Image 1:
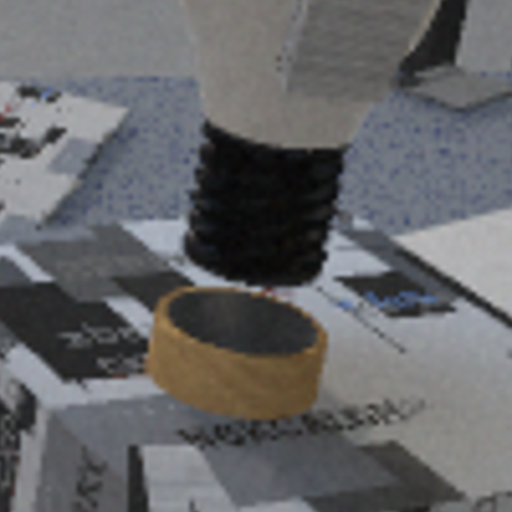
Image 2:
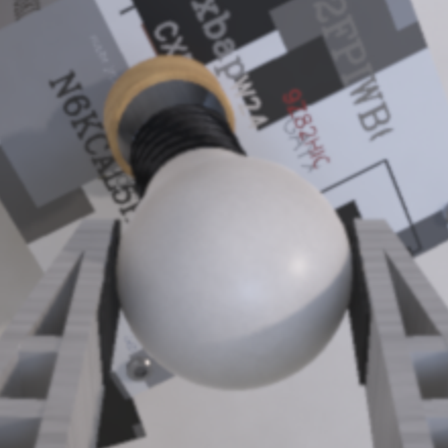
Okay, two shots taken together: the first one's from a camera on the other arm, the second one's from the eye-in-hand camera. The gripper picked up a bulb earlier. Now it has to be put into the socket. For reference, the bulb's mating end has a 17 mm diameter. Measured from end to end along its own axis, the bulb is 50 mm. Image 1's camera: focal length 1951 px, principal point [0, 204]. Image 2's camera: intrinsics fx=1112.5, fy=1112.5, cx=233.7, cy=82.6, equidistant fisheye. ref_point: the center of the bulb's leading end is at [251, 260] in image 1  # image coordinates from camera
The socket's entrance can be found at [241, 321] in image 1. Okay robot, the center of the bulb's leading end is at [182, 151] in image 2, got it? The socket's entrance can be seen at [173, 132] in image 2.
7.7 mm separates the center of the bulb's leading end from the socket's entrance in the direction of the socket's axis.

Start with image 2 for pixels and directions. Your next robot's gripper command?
It's lined up and straight, so guide it straight in.
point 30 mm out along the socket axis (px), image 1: [288, 78]
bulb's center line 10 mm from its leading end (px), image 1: [267, 180]
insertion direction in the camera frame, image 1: [-0.13, 0.92, 0.36]
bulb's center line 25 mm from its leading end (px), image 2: [216, 232]
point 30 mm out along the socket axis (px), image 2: [212, 223]
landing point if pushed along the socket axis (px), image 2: [173, 131]
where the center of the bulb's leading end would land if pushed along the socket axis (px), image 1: [240, 321]
